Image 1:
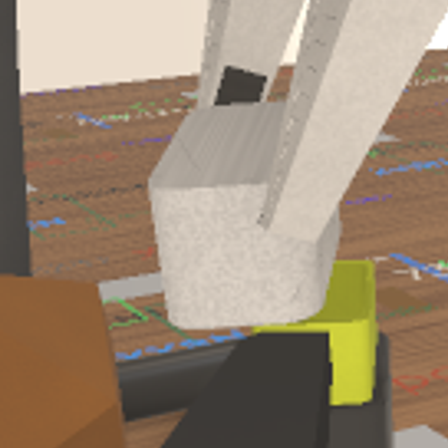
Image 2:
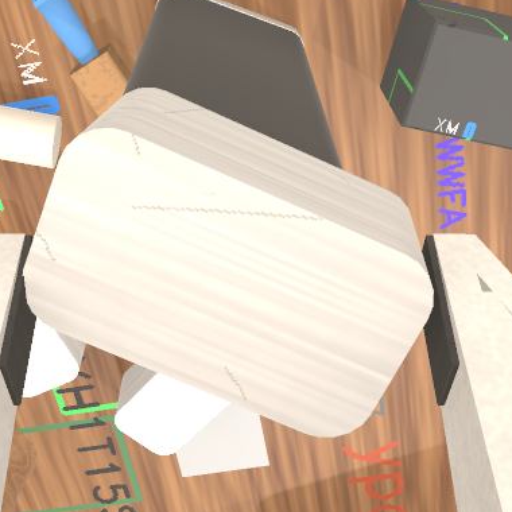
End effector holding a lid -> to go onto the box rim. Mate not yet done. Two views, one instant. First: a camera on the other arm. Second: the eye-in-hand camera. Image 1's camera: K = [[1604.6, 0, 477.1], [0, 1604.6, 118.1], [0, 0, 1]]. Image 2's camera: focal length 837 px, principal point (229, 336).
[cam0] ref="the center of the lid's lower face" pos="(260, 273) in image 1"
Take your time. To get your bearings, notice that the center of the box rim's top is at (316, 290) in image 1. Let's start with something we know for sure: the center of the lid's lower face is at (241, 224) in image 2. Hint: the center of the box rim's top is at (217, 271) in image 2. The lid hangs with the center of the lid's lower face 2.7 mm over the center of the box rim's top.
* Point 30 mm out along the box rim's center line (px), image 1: (307, 77)
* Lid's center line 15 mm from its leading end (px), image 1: (246, 171)
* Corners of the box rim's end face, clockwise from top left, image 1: (270, 262), (374, 259), (368, 321), (250, 325)
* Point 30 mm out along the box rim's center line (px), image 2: (213, 429)
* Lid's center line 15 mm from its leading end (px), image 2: (228, 275)
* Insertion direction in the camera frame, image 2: [0.00, -0.53, 0.85]
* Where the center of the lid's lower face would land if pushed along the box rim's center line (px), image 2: (241, 214)
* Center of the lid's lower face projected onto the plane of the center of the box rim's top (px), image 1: (260, 291)
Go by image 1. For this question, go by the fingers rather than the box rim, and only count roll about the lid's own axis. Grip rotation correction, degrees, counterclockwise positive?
+23°
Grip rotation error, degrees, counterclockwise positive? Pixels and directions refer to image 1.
-23°
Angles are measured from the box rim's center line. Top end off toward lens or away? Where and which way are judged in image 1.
toward
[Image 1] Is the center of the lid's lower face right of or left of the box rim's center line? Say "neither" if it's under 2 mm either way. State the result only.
Left
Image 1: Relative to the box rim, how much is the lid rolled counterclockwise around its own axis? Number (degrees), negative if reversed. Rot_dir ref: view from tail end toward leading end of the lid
-3
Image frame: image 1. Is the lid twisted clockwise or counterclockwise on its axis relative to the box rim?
Clockwise
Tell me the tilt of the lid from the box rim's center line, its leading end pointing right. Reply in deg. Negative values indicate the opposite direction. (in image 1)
+4
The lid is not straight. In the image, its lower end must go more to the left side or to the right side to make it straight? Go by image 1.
left
